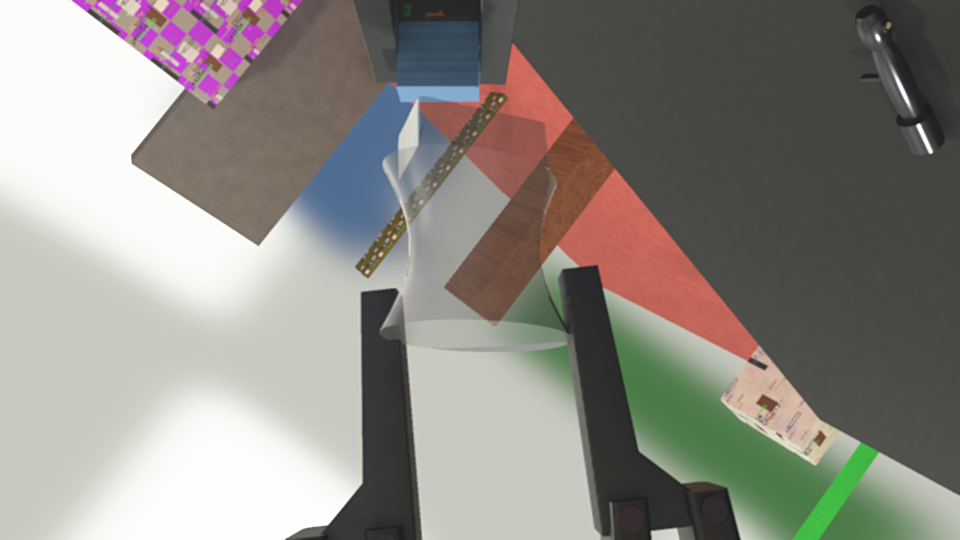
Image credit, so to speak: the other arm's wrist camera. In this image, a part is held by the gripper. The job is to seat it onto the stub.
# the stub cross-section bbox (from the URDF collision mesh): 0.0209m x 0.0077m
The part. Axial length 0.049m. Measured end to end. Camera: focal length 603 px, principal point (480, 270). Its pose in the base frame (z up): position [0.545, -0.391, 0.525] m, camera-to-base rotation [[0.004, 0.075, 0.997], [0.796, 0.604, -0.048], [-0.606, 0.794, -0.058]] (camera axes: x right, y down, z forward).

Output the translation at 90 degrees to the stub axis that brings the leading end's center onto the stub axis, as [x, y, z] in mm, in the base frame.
[14.0, -5.7, 7.1]
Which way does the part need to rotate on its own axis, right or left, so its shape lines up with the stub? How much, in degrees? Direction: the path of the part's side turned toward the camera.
left, 24°
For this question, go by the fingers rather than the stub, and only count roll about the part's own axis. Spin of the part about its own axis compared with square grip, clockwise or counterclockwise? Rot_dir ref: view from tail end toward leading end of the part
clockwise
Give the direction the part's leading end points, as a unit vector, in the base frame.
[0.30, -0.61, -0.73]
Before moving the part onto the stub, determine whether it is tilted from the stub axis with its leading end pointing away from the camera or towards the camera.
away
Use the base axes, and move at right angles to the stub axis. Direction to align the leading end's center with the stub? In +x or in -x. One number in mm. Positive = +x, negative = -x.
14
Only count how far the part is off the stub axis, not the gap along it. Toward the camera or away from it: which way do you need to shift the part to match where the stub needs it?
Away
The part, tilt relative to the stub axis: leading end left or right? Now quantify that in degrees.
left, 2°
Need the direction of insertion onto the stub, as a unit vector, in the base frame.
[0.16, -0.59, -0.79]
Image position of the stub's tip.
(438, 94)
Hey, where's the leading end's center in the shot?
(471, 130)
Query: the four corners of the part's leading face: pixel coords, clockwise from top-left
(419, 93), (546, 122), (514, 160), (397, 138)
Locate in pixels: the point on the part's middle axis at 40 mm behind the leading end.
(478, 294)
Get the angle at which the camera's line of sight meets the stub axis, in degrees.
60°
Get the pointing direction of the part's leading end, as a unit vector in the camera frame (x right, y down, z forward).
[-0.04, -0.93, 0.37]
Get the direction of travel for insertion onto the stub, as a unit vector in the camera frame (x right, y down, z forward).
[0.01, -0.97, 0.23]
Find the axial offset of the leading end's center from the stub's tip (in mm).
17 mm
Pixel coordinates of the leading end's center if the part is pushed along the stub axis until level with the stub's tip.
(472, 63)
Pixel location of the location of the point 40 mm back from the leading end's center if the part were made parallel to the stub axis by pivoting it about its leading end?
(469, 301)
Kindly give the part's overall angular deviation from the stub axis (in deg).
9°
